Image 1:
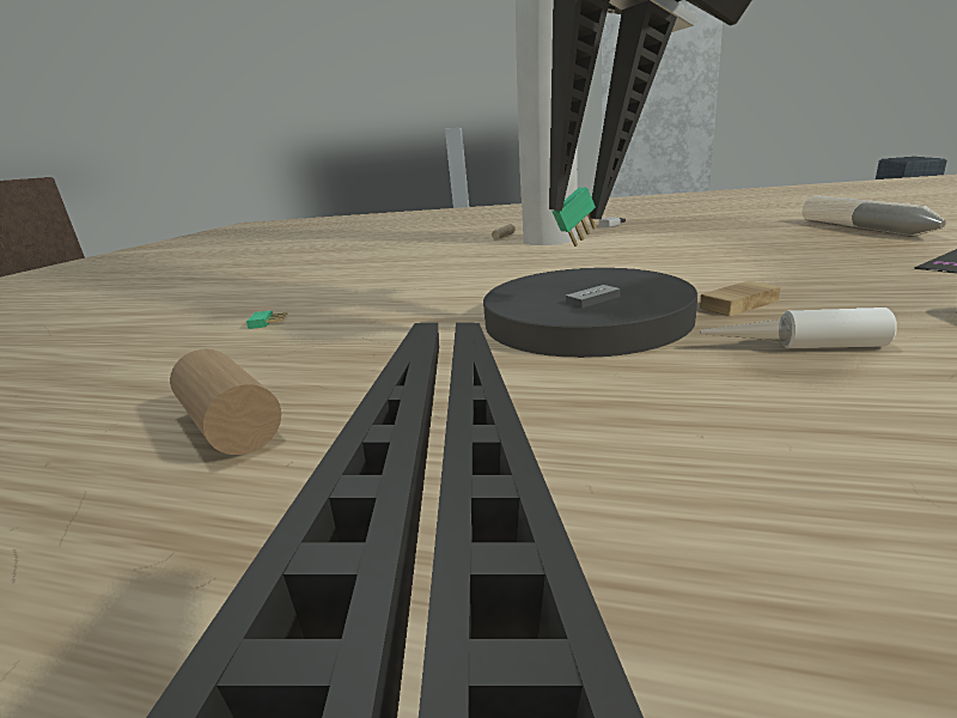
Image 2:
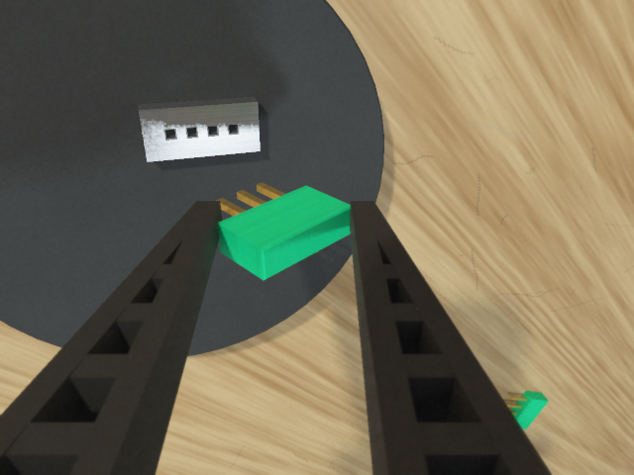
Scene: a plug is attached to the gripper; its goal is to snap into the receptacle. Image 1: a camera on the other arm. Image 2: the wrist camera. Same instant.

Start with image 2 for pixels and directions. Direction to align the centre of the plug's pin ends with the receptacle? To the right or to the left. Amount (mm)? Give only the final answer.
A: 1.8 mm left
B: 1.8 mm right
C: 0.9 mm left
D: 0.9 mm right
C

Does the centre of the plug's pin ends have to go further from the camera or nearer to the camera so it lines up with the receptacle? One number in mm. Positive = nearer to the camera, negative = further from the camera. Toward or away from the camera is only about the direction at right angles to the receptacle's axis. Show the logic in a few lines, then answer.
Image 2: leading end at [229, 198], receptacle at [202, 131]
Image 1: leading end at [585, 236], receptacle at [593, 291]
Let g be the gap along the axis, d the offset away from image 2's camera, and s the offset to the right in image 2
s ≈ 0.9 mm
In image 2 it looks 14.0 mm out along the axis: 0.34 g + 0.94 d - 0.01 s = 14.0
In image 1 it looks 29.5 mm out along the axis: 0.96 g + 0.15 d - 0.22 s = 29.5
Solving: g = 30.3 mm, d = 3.9 mm
Answer: 3.9

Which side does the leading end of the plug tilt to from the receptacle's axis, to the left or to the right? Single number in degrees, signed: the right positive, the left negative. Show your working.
Leading end at [229, 198]
20 mm back along its center line: [296, 234]
If it were straight, that would be at [248, 249]
The difference has a component of 52.2 px to the right
At about 5.75 px/mm, that's 52.2 / 5.75 = 9.1 mm
Its rear end leans asin(9.1 / 20) = 27° that way, so its leading end points to the left
Answer: -27

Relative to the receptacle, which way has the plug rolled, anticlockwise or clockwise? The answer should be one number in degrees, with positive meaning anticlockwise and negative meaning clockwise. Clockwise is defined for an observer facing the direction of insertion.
1
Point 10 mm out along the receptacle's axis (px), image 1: [593, 274]
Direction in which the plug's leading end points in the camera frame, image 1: [0.47, 0.69, 0.56]
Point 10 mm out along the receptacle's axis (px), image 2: [207, 146]
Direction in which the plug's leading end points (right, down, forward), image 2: [-0.70, -0.37, 0.61]
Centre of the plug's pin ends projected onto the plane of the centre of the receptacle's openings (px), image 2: [211, 145]
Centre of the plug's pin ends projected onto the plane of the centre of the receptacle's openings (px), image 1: [586, 291]

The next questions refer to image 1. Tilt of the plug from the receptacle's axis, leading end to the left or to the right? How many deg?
19° right

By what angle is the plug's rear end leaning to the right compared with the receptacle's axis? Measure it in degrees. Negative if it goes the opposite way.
-19
